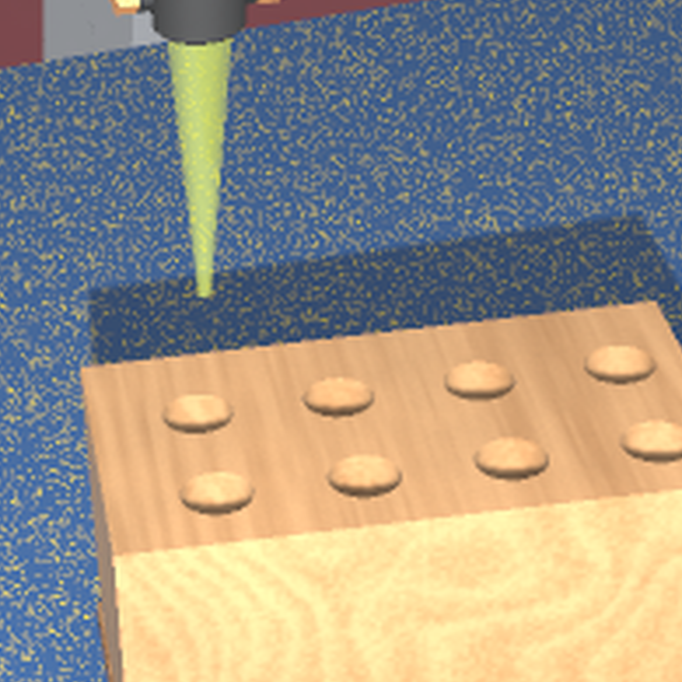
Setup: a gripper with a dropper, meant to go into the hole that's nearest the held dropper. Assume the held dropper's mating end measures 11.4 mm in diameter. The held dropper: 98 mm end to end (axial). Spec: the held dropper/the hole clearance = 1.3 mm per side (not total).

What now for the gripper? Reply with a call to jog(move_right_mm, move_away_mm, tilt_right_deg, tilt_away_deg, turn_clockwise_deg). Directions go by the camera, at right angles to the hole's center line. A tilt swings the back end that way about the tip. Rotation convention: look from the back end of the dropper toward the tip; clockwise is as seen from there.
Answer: jog(0.2, -6.2, -2, -1, 0)

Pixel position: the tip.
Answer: [204, 294]

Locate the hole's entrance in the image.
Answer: [217, 493]

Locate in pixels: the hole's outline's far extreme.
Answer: [215, 472]

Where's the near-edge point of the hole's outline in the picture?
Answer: [218, 515]

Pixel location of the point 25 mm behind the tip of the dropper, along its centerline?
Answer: [201, 170]

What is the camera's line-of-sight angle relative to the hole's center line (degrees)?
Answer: 55.3

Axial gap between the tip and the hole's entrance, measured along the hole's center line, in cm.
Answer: 4.01 cm

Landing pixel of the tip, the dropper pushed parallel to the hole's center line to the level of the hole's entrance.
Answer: [215, 475]

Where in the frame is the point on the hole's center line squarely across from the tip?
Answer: [206, 311]
